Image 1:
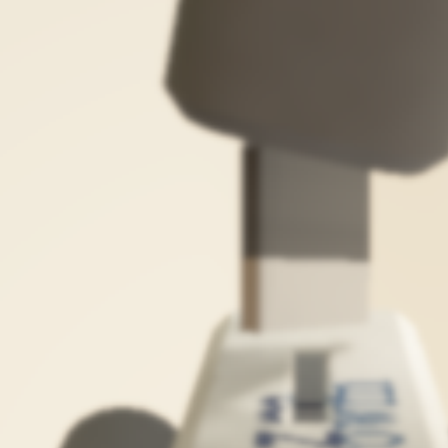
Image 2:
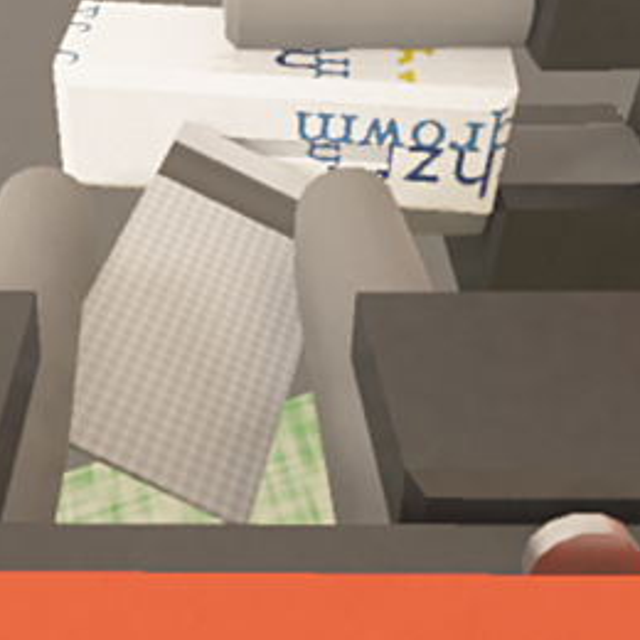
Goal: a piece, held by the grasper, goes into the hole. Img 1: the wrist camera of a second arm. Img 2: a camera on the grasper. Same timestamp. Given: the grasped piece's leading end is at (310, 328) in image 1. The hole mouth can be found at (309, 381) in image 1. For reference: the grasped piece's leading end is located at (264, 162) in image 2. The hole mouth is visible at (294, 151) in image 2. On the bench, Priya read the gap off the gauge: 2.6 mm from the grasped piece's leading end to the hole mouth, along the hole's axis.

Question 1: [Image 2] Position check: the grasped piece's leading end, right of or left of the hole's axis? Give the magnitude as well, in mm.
Left, 3.0 mm

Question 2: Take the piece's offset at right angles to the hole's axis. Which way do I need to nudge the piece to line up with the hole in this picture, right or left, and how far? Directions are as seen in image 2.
Right, 3.0 mm

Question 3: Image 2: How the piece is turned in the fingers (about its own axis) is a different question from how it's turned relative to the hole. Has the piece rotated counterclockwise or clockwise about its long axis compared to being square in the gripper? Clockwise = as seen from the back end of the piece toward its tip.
Clockwise

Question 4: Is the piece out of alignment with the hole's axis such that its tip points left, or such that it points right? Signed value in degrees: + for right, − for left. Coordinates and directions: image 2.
9

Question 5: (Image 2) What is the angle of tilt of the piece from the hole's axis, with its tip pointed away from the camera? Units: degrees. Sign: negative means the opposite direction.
0

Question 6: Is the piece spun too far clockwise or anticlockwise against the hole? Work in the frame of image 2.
clockwise

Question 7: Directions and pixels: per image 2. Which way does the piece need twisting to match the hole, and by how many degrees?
Counterclockwise, 21°
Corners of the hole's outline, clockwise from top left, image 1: (294, 348), (325, 348), (328, 421), (289, 421)
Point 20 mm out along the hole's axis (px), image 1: (309, 23)
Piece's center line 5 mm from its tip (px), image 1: (311, 243)
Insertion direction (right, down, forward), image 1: [0.00, 0.94, 0.34]
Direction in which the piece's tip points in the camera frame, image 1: [-0.01, 0.98, 0.20]
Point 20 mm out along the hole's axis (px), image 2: (282, 271)
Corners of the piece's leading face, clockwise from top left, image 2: (185, 118), (347, 198), (342, 206), (181, 127)
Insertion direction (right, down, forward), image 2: [0.14, -0.65, 0.75]
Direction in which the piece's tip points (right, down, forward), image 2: [0.29, -0.63, 0.73]
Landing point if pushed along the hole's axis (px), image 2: (265, 148)
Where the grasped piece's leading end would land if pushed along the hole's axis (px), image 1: (310, 370)
